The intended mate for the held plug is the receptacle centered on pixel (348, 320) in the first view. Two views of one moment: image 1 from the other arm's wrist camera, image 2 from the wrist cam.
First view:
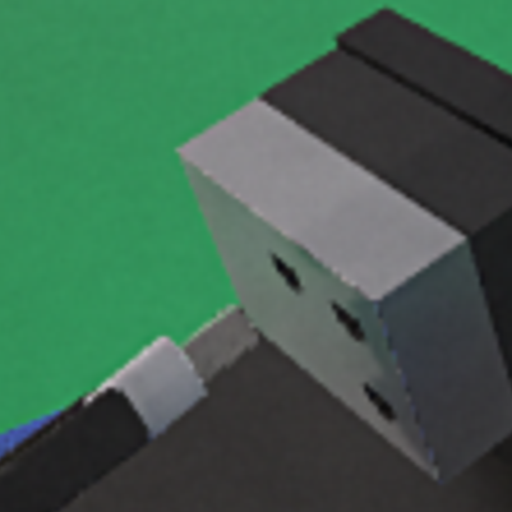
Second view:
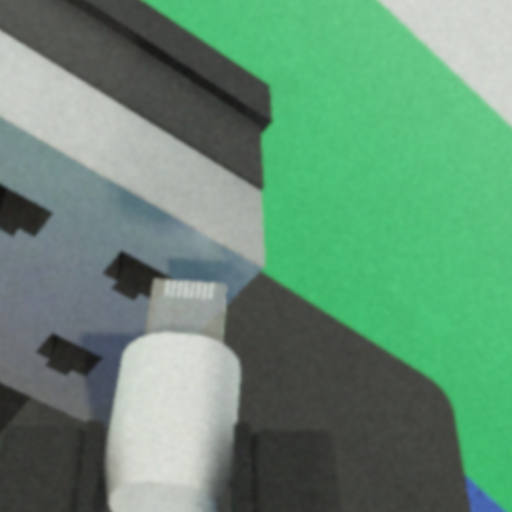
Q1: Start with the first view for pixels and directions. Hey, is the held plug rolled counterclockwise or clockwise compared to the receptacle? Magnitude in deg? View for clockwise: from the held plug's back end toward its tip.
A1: Counterclockwise, 35°
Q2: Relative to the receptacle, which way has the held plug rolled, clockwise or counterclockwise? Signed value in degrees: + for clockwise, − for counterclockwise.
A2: -35
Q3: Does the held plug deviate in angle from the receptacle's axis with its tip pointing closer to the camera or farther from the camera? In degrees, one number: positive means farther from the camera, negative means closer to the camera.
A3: -4
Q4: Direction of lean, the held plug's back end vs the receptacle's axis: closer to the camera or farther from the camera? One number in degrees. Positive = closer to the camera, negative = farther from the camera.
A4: -4
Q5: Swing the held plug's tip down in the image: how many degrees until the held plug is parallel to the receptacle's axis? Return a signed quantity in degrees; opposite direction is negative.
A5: 4
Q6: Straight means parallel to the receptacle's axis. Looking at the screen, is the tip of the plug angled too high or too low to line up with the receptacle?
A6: Too high
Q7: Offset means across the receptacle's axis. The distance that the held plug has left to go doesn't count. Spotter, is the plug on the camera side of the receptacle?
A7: Yes
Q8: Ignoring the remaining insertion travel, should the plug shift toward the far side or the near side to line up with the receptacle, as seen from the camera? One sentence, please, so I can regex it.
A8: It should shift toward the far side.
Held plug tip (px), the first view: (242, 317)
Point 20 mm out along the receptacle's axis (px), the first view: (275, 373)
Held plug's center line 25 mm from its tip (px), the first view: (148, 394)
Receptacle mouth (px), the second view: (138, 276)
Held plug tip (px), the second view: (190, 294)
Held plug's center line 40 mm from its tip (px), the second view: (163, 502)
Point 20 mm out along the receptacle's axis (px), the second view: (131, 350)
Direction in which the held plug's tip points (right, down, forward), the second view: [0.09, -0.73, 0.68]
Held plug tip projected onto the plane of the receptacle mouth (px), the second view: (192, 214)
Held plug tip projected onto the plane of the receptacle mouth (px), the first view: (325, 260)
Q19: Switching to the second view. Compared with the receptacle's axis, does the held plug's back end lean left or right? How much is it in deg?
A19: Left, 4°
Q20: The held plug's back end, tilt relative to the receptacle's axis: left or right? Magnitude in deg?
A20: Left, 4°
